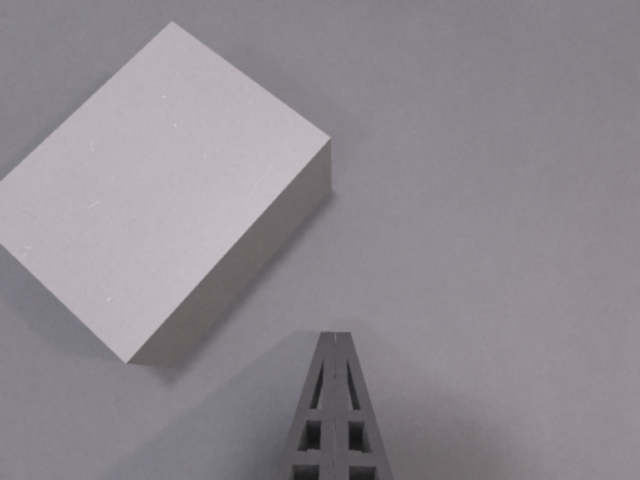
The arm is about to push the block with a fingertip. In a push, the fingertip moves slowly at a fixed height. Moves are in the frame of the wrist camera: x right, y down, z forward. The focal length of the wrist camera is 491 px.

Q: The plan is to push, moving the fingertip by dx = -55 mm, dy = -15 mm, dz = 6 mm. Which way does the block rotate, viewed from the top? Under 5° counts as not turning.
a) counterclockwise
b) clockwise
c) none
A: b

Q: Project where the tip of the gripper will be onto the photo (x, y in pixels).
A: [99, 268]

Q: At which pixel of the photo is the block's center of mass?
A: [172, 198]

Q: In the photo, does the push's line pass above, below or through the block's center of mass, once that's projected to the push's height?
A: Below it
